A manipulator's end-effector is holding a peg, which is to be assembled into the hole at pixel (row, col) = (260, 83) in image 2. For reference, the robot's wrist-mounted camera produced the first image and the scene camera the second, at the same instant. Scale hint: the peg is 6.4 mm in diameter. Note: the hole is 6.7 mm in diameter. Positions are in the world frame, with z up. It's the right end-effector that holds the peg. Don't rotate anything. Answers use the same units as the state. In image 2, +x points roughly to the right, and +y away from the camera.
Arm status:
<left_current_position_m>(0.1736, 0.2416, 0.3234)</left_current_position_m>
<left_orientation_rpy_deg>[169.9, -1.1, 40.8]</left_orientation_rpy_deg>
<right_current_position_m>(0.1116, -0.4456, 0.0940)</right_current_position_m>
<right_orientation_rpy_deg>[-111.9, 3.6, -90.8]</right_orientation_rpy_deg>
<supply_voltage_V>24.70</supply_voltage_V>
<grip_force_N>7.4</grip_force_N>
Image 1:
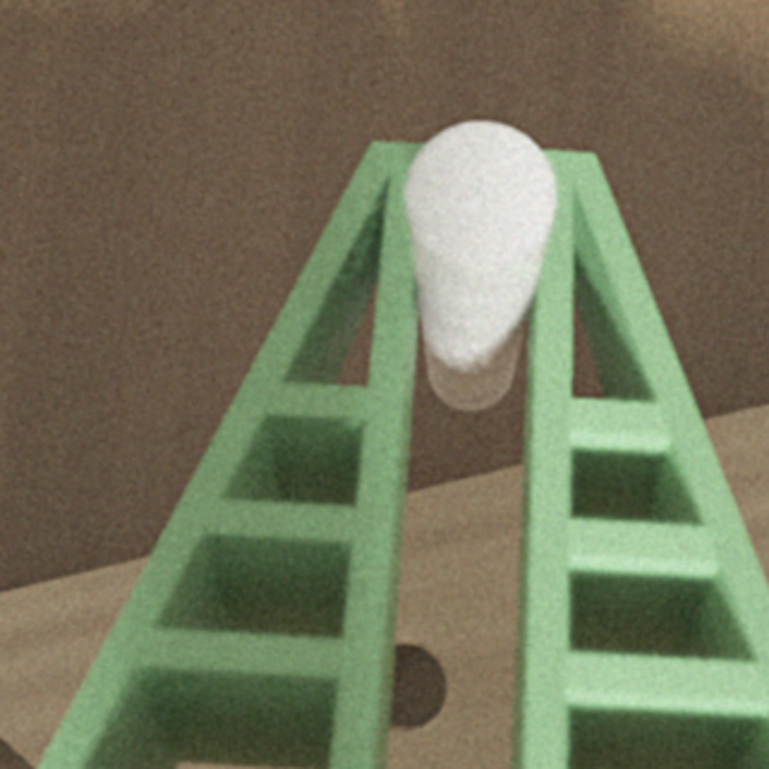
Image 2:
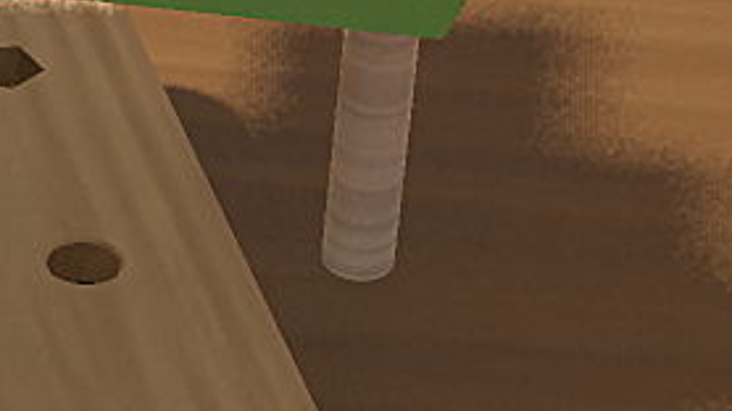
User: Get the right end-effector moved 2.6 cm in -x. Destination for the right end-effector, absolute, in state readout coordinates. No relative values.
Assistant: (0.0856, -0.4456, 0.0940)
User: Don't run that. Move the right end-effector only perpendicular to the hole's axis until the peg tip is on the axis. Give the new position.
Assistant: (0.0875, -0.4411, 0.0940)
